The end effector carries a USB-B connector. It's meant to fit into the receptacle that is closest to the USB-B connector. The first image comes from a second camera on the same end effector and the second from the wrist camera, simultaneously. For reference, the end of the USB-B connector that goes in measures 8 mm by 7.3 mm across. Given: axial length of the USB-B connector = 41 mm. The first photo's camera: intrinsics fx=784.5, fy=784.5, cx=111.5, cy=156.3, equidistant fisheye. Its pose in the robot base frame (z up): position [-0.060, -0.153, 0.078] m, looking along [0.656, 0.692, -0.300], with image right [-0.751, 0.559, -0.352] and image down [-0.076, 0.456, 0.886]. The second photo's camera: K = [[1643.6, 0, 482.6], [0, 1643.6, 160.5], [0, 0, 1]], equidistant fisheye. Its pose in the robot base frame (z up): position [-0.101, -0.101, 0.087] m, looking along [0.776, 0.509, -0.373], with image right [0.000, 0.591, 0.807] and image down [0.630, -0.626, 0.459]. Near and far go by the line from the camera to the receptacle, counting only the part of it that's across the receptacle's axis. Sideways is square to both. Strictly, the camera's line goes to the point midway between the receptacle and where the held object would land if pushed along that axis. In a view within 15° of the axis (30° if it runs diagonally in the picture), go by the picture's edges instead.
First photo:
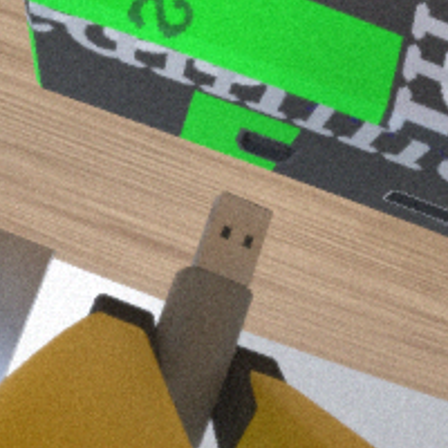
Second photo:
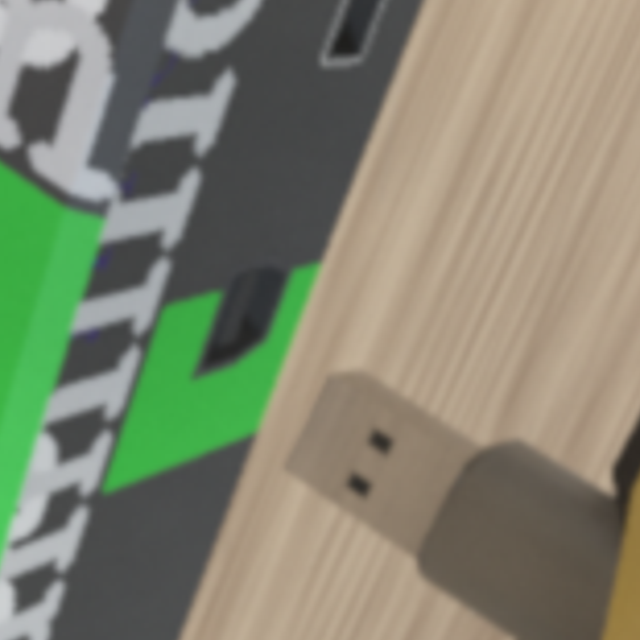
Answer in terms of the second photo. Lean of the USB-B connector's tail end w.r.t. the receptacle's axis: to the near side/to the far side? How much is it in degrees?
0°
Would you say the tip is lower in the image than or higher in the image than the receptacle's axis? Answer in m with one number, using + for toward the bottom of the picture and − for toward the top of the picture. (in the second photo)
0.0028
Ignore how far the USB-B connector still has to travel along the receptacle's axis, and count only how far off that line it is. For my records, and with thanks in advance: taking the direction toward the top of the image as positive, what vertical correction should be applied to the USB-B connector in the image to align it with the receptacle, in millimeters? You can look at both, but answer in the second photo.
+2.8 mm
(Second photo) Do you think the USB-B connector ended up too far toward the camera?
Yes
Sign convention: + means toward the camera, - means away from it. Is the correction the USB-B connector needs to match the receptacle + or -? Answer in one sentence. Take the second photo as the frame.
The correction is -.
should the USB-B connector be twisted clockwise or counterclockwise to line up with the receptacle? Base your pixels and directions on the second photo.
counterclockwise
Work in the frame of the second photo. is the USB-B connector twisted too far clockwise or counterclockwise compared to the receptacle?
clockwise
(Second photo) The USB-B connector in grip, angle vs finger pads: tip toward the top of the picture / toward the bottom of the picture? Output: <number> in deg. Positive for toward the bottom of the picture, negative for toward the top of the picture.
0
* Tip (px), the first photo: [241, 205]
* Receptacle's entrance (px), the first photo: [265, 148]
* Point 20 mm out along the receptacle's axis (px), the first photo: [226, 266]
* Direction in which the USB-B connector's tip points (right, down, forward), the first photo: [0.35, -0.89, 0.30]
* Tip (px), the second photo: [330, 415]
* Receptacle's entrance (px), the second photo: [246, 313]
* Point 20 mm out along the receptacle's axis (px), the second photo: [457, 451]
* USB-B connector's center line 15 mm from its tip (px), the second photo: [500, 527]
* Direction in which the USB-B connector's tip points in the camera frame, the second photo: [-0.81, -0.46, 0.37]
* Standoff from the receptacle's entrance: 0.0114 m
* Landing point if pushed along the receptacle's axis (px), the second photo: [213, 336]
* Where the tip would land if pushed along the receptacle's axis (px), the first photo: [263, 137]
